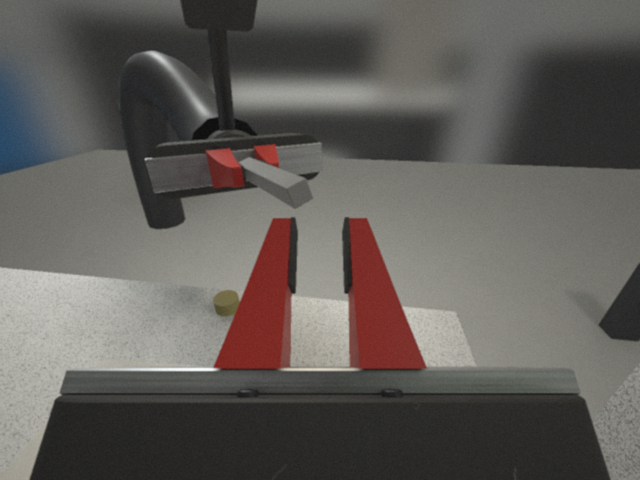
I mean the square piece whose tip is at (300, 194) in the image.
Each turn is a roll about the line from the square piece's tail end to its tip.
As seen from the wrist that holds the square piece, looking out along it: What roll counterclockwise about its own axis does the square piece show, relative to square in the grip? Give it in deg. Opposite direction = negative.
-18
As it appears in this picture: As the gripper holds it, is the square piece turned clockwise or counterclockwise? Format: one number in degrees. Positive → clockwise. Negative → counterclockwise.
-18
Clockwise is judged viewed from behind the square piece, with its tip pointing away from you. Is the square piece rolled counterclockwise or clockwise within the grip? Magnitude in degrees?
18° clockwise
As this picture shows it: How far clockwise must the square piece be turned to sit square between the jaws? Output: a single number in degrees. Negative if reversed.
18
